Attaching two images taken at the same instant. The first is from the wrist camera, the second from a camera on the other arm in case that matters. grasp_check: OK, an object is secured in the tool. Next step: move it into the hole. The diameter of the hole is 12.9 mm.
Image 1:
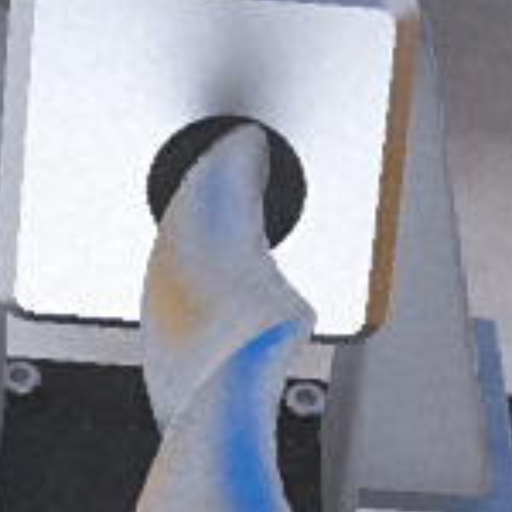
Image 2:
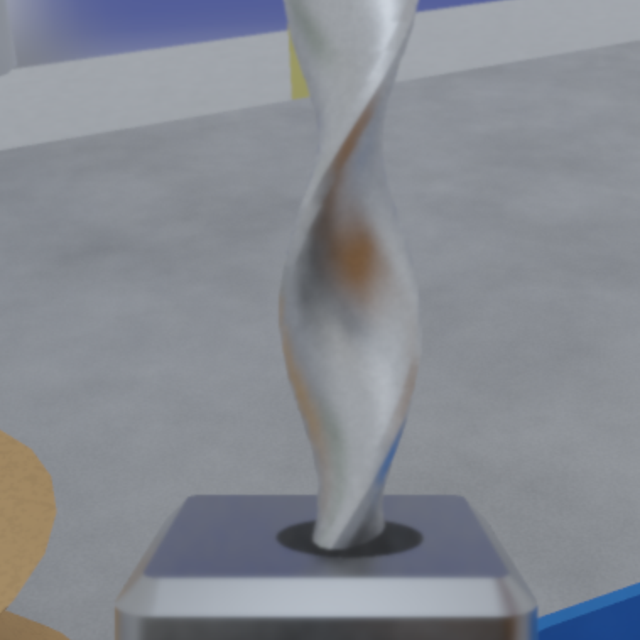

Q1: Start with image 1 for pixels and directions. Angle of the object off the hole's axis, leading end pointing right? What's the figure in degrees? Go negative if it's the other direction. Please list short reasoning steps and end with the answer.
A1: Leading end at (226, 193)
30 mm back along its center line: (230, 400)
If it were straight, that would be at (230, 400)
The difference has a component of 0.6 px right
At about 15.29 px/mm, that's 0.6 / 15.29 = 0.0 mm
Its rear end leans asin(0.0 / 30) = 0° that way
Final answer: 0
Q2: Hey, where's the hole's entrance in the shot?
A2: (226, 189)
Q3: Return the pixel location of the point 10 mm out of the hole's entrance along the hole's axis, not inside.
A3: (227, 249)
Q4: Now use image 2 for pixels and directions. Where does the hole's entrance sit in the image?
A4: (349, 536)
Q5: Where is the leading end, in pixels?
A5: (350, 529)
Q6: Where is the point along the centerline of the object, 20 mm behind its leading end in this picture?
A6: (350, 300)
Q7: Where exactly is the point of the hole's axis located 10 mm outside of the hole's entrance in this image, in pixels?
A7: (349, 422)
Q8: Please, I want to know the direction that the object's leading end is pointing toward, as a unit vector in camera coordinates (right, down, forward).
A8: [0.00, 1.00, -0.01]
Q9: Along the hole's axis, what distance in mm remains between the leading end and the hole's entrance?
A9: 0.6 mm
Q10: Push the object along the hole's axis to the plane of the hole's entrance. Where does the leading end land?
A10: (350, 536)
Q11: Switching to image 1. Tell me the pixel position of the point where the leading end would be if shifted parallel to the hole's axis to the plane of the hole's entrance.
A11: (226, 189)
